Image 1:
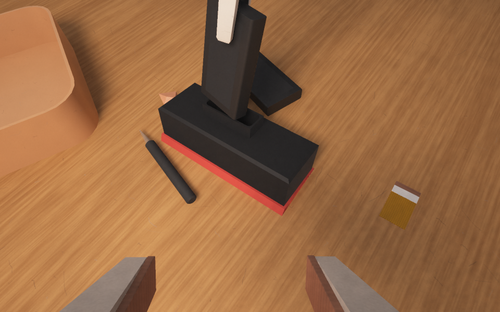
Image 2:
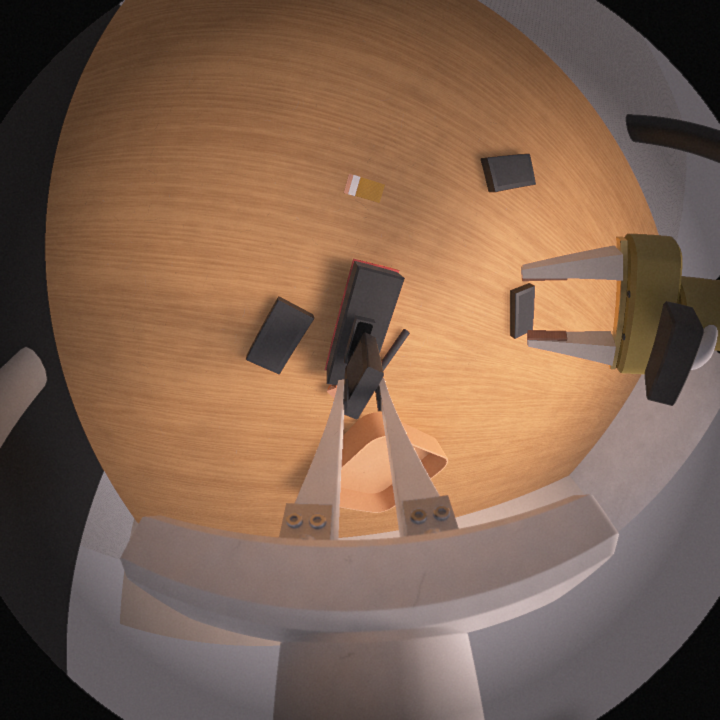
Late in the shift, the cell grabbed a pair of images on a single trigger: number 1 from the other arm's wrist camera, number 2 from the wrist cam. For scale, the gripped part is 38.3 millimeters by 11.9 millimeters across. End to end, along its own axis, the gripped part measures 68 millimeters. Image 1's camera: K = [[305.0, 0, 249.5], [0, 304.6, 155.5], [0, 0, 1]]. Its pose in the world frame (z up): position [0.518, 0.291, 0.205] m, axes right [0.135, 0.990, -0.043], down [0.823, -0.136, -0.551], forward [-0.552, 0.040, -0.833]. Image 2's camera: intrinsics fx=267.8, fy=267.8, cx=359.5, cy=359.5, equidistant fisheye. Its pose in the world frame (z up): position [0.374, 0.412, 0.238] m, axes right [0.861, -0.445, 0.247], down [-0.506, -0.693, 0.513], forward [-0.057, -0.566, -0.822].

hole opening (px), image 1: [232, 109]
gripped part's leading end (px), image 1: [222, 102]
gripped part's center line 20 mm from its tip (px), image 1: [226, 78]
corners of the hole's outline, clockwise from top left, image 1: [205, 103], [217, 94], [261, 116], [249, 127]
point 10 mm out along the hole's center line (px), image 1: [232, 98]
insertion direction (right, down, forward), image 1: [-0.04, 0.64, 0.77]
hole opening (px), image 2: [359, 343]
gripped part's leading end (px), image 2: [360, 353]
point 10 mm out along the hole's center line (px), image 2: [360, 349]
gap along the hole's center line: 4.3 mm
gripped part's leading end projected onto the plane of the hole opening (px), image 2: [359, 351]
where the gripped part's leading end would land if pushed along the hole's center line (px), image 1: [223, 107]
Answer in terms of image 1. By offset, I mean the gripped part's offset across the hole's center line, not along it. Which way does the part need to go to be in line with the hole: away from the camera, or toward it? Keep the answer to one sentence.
It needs to go toward the camera.
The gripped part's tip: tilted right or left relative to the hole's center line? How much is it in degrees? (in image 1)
8 deg left
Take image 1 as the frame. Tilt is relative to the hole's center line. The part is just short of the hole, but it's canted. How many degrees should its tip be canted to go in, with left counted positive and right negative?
-8°
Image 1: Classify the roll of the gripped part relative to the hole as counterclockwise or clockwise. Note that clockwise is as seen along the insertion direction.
clockwise
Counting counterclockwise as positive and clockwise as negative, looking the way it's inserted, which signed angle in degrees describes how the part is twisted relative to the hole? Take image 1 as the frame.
-12°
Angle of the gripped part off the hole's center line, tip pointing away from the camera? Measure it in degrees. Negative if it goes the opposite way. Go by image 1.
-3
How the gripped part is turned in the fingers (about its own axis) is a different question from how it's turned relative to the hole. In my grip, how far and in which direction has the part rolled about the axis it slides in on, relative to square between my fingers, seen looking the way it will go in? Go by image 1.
29° clockwise
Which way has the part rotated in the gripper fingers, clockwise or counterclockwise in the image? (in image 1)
Clockwise
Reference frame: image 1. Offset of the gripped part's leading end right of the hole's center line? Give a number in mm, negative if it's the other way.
-6.8
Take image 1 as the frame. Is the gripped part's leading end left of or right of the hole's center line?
left
